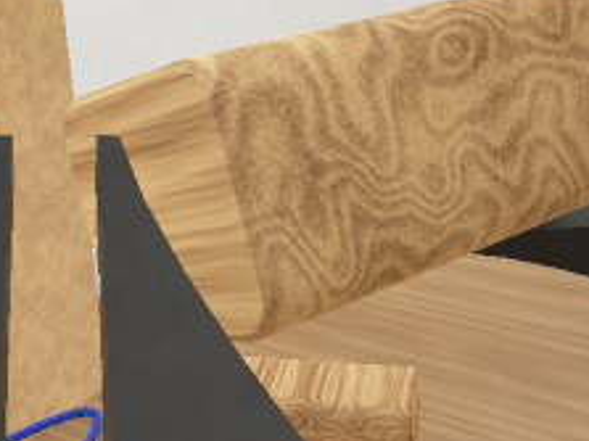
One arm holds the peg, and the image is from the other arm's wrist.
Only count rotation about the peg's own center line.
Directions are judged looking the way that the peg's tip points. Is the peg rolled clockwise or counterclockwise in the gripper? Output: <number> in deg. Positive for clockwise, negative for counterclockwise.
20
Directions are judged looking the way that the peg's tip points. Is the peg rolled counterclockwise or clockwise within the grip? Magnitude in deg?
Clockwise, 20°
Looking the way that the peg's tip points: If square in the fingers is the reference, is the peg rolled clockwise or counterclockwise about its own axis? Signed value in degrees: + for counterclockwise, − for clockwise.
-20
